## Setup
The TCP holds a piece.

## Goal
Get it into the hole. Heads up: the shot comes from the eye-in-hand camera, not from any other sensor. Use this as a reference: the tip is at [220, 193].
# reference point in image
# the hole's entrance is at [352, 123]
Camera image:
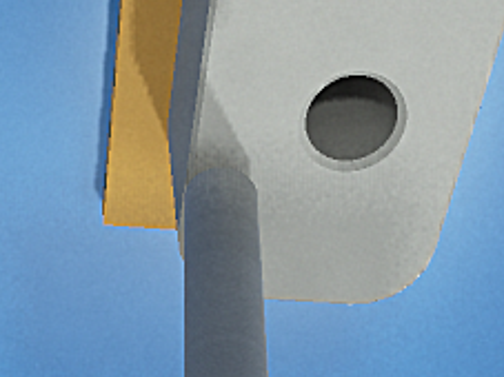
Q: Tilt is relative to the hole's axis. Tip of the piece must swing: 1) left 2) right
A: 1
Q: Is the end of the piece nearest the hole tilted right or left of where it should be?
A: right
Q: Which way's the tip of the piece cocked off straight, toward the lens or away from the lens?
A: Toward
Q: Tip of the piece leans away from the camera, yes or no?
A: No
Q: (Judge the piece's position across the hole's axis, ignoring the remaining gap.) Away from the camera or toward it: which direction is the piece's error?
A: Away from the camera.
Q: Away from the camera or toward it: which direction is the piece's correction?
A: Toward the camera.
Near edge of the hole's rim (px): [345, 80]
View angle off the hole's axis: 31°
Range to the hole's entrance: 15.9 cm
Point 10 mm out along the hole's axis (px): [365, 167]
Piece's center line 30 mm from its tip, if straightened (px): [243, 347]
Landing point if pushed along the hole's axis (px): [219, 183]
